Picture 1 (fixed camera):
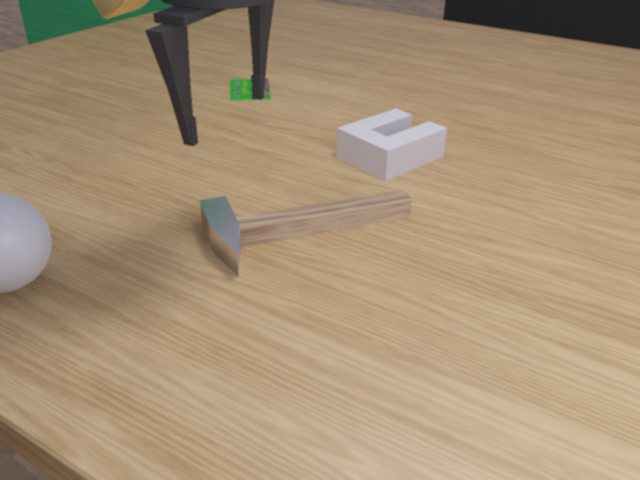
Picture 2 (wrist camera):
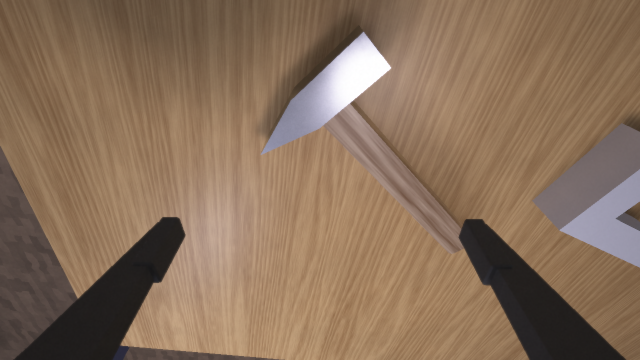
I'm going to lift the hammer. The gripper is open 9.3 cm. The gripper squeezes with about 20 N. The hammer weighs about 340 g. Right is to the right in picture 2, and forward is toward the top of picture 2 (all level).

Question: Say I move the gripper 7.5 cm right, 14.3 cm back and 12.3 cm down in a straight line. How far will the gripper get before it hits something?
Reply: About 15.7 cm
